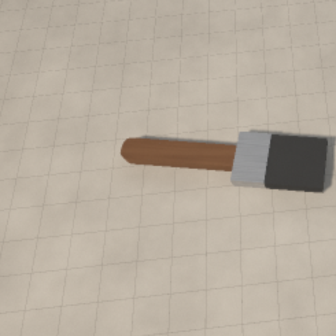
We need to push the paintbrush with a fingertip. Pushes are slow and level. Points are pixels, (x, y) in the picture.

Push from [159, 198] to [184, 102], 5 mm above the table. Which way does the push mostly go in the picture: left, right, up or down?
up

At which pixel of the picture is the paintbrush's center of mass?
[240, 158]

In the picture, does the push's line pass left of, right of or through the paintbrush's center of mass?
Left of it

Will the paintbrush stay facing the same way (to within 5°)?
No
